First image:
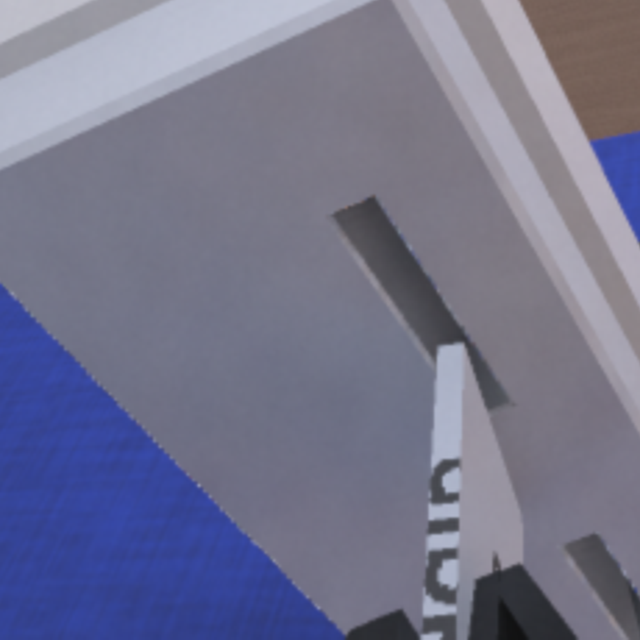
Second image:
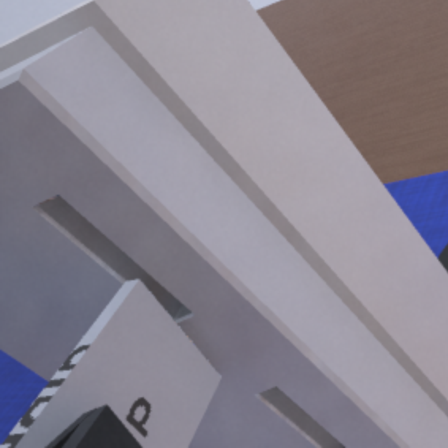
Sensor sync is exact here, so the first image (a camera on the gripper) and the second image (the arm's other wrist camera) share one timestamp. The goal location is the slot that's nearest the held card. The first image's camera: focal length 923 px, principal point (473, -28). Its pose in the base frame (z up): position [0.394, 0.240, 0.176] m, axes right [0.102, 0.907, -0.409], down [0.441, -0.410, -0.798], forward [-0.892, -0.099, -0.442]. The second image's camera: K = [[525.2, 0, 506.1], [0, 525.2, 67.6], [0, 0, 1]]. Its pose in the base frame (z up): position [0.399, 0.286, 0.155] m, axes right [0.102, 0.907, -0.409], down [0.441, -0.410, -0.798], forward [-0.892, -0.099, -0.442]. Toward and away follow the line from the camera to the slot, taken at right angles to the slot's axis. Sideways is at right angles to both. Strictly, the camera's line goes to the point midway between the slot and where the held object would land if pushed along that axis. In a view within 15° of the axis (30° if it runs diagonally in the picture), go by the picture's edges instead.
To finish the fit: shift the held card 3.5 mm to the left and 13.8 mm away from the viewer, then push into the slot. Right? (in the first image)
No. That move goes the wrong way. Tilt the held card's rear end 7 deg to the right and 3 deg toward the viewer, pivoting on its leading end. Turn it 12 deg anticlockwise, as seen from its rear end. Move the held card 3.5 mm to the left and 13.8 mm toward the viewer. Then guide it straight in.
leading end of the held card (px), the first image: (483, 435)
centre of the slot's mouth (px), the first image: (427, 318)
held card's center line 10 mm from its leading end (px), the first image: (482, 557)
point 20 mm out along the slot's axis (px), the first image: (447, 577)
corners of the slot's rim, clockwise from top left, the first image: (331, 218), (374, 199), (510, 405), (473, 420)
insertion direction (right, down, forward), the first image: [-0.10, -0.44, 0.89]
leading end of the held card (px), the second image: (177, 331)
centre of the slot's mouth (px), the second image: (119, 265)
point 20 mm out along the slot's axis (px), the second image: (14, 412)
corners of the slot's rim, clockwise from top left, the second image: (35, 207), (58, 197), (191, 314), (172, 323)
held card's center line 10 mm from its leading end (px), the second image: (136, 401)
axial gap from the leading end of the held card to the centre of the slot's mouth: 0.6 mm
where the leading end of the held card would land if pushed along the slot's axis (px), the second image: (179, 328)
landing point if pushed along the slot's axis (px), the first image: (482, 429)
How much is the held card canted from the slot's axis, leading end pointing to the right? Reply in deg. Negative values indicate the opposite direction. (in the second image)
4
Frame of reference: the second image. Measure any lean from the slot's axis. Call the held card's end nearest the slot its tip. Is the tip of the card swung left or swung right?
It's swung right.
